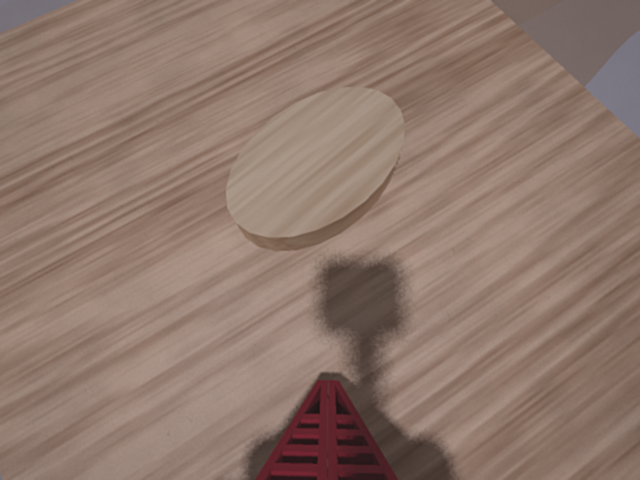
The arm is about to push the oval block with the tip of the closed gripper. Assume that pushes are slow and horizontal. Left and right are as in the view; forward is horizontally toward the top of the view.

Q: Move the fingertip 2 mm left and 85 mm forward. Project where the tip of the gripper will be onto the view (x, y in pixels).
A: (321, 209)

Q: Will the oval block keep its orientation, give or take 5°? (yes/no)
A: yes
